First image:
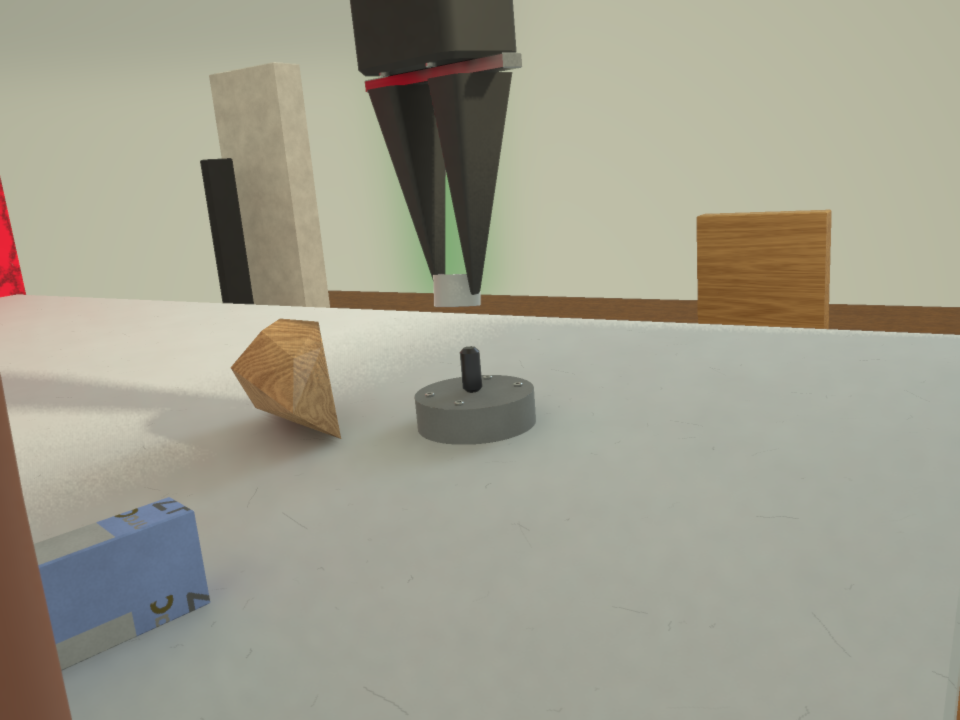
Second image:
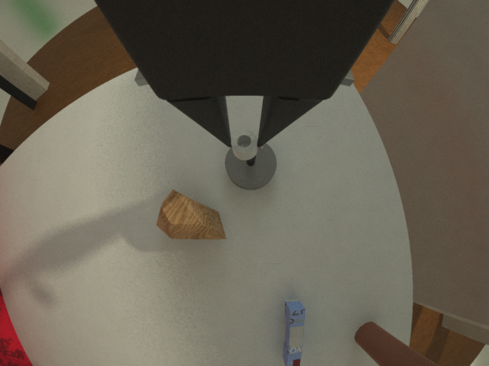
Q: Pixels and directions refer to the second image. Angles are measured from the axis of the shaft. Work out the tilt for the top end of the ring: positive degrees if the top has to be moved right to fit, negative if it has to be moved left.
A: +4°
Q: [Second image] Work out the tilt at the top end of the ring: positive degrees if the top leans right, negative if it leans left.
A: -4°
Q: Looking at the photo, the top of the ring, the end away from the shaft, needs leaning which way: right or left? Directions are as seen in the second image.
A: right
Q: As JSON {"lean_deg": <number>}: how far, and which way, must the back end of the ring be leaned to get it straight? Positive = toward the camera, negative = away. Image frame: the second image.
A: {"lean_deg": 7}
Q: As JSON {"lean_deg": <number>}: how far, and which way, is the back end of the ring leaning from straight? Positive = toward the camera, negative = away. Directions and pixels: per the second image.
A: {"lean_deg": -7}
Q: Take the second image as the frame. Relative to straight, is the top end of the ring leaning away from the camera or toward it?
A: It leans 7 degrees away from the camera.
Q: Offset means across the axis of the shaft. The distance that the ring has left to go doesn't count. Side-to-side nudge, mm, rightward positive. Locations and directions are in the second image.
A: 5.7 mm
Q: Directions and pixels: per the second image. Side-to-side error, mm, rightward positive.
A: -5.7 mm
